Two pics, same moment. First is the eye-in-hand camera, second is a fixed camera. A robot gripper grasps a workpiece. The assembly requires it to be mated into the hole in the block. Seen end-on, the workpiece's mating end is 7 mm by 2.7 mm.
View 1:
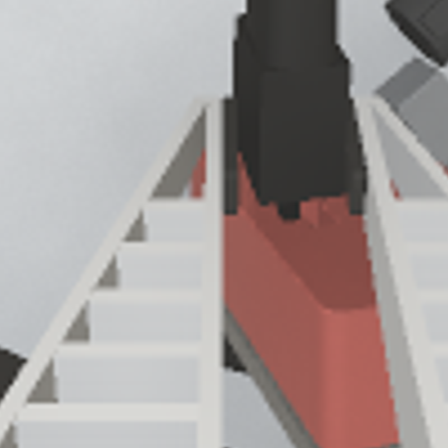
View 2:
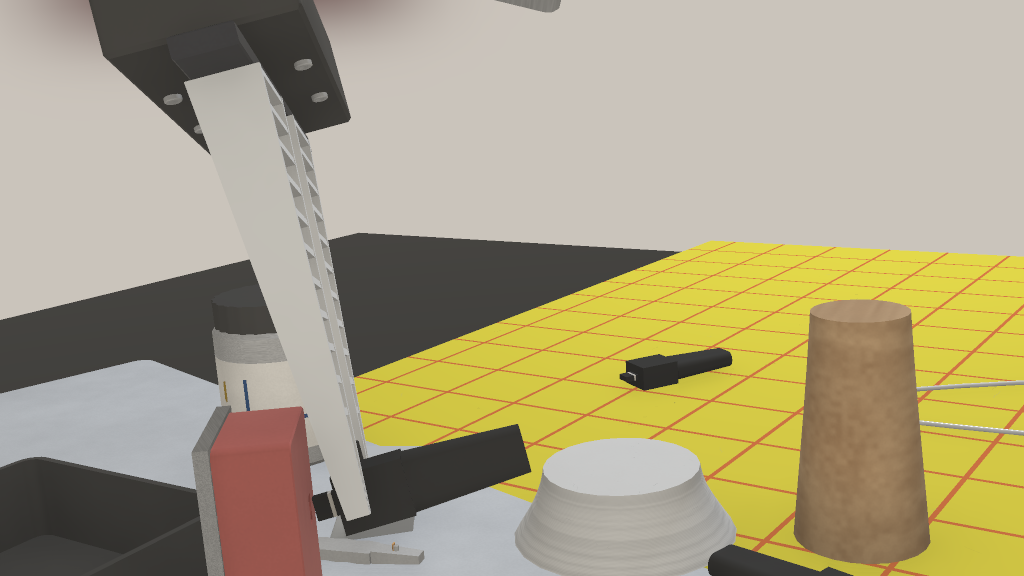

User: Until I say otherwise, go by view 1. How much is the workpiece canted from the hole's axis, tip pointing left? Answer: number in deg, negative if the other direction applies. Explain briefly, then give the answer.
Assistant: Tip at [285, 207]
30 mm back along its center line: [291, 19]
If it were straight, that would be at [282, 5]
The difference has a component of 8.7 px right
At about 7.51 px/mm, that's 8.7 / 7.51 = 1.2 mm
Its rear end leans asin(1.2 / 30) = 2° that way, so its tip points left
So: 2
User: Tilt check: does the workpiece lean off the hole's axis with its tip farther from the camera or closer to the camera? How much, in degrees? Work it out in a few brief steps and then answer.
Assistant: If it were straight, the workpiece would be seen about 65° from end-on
It's seen about 55° from end-on
Its rear end leans 65 - 55 = 10° closer to the camera, so its tip points farther from the camera
So: Farther, 10°
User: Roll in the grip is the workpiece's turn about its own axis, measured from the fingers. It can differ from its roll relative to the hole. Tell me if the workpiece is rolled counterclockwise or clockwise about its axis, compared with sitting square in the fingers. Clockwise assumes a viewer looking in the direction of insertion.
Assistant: Counterclockwise
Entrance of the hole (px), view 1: [317, 213]
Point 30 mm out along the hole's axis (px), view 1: [316, 10]
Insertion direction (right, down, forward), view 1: [0.03, 0.95, 0.32]
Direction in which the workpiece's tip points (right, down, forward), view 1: [0.00, 0.87, 0.49]
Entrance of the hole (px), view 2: [310, 508]
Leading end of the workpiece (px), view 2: [315, 508]
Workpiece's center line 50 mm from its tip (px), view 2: [485, 459]
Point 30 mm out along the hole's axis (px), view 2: [418, 498]
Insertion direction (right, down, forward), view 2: [-0.99, 0.09, -0.07]
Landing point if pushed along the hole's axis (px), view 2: [312, 509]
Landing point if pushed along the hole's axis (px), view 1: [285, 212]
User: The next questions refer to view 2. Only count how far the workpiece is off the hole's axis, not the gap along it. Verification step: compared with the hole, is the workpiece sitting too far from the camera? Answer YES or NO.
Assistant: YES
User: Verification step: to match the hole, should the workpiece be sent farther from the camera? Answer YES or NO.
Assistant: NO
